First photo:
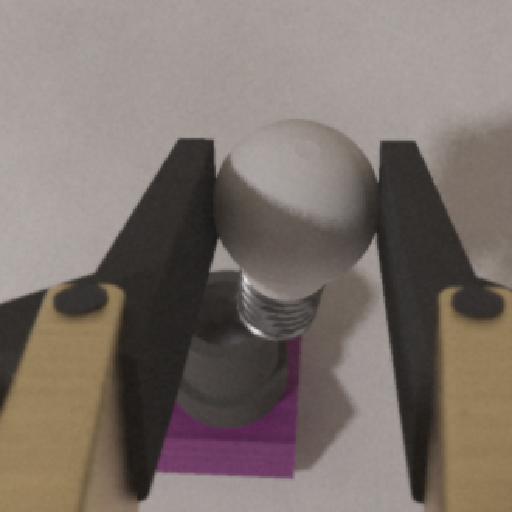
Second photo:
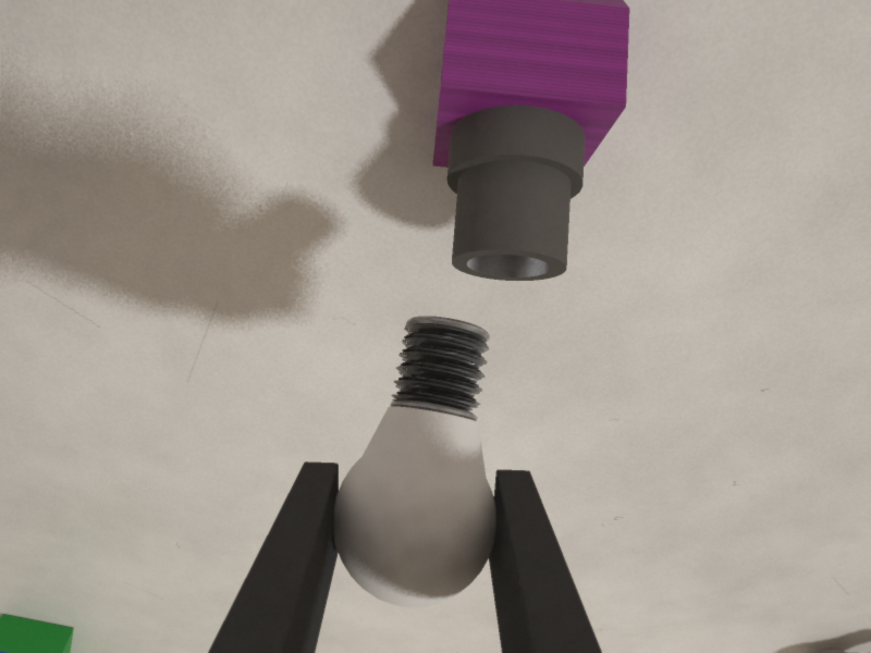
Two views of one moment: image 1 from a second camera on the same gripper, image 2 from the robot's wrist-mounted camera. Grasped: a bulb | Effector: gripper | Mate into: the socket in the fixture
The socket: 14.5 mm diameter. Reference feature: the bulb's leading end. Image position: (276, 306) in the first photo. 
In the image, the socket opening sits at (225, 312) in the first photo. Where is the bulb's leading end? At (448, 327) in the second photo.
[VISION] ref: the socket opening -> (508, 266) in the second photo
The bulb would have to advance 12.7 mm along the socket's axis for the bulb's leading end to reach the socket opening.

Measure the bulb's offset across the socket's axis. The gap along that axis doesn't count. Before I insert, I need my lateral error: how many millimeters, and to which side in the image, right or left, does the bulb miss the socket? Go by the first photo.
9.1 mm, right
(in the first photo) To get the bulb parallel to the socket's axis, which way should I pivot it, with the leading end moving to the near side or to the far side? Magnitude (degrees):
Near side, 4 degrees
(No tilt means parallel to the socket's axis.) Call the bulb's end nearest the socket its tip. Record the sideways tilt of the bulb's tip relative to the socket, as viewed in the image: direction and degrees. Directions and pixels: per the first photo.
Left, 5°
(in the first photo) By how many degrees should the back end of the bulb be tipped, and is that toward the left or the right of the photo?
5°, toward the left.
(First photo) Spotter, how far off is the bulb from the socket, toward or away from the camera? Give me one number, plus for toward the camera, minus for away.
+7.5 mm
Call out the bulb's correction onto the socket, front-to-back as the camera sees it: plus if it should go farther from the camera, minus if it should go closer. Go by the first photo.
+7.5 mm
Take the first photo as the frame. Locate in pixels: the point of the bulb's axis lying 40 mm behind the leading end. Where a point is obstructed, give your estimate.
(306, 155)
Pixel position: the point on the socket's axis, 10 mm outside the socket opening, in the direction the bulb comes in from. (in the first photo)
(223, 281)
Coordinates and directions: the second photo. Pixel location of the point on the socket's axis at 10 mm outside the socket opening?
(504, 323)
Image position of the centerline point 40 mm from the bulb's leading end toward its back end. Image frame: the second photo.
(401, 595)
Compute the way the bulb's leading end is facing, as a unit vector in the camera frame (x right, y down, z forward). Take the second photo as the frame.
[0.17, -0.96, 0.23]
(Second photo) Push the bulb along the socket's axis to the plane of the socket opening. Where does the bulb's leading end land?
(454, 250)
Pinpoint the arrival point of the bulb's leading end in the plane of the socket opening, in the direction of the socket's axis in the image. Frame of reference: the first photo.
(276, 345)
